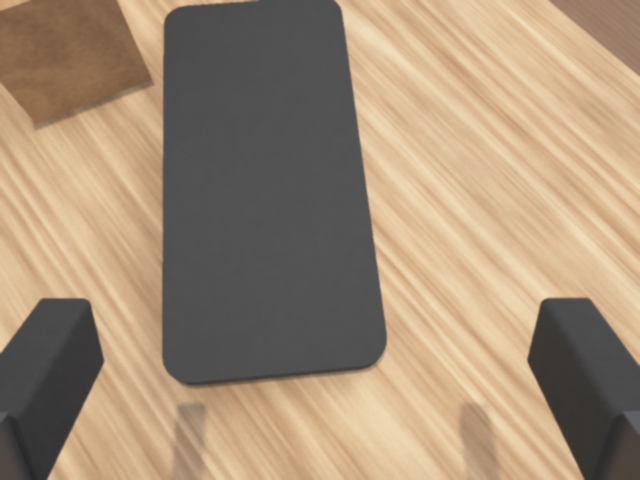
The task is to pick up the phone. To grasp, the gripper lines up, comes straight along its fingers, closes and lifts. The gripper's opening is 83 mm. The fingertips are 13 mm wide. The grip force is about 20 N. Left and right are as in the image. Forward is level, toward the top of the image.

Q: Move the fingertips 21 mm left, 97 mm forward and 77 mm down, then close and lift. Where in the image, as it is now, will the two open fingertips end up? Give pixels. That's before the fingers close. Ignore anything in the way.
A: [152, 118] and [369, 118]

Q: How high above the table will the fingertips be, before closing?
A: 16 mm

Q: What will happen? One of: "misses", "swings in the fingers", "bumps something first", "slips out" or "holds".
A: misses

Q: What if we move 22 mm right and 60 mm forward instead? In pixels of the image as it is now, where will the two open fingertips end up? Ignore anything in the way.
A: [230, 73] and [592, 74]

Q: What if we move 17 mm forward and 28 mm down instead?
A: [149, 287] and [482, 287]
